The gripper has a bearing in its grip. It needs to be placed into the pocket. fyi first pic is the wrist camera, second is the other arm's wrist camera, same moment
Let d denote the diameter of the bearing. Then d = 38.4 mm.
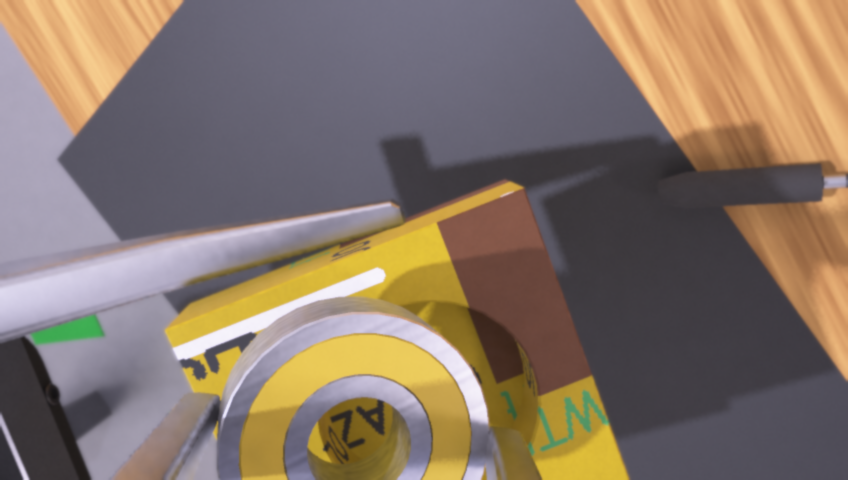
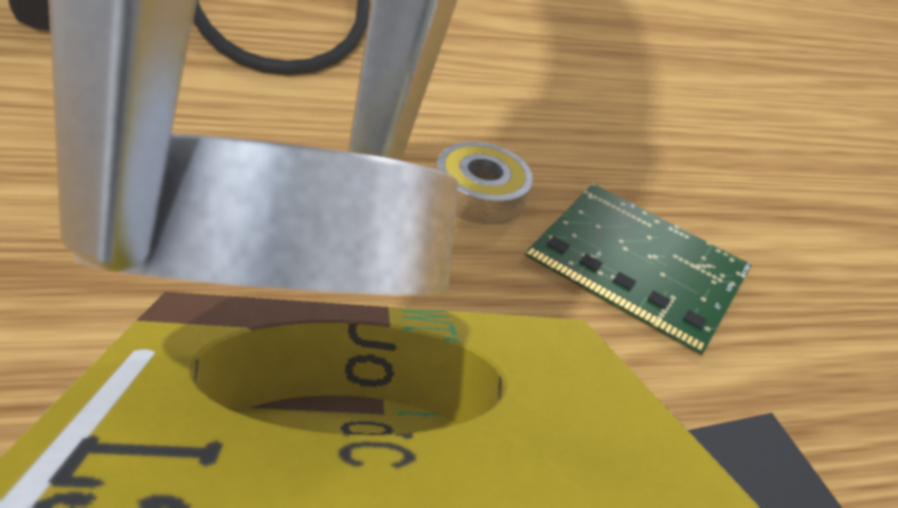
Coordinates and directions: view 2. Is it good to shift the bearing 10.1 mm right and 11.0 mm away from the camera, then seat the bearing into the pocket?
Not yet. Swing the bearing's back end 11° toward the camera, pivoting on its leading end. Then make that move, and push it straight in.
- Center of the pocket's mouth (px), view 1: (430, 409)
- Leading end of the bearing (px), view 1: (346, 418)
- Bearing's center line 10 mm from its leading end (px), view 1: (357, 442)
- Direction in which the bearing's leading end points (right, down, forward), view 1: [-0.26, -0.10, 0.96]
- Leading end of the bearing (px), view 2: (271, 274)
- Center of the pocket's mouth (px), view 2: (352, 366)
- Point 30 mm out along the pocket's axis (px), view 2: (371, 130)
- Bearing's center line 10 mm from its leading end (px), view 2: (279, 182)
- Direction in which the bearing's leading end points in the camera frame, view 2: [-0.09, 1.00, 0.01]
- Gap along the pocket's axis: 14.2 mm
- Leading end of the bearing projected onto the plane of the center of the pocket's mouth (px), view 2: (264, 397)
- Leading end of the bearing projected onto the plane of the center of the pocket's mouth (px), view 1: (349, 385)

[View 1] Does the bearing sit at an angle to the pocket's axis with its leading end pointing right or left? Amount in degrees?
Left, 11°

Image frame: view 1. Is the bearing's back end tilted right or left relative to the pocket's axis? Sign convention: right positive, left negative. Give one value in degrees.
11

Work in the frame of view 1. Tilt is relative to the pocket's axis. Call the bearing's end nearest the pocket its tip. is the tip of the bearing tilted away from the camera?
yes

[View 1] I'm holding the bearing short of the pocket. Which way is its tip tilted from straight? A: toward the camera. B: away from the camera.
B
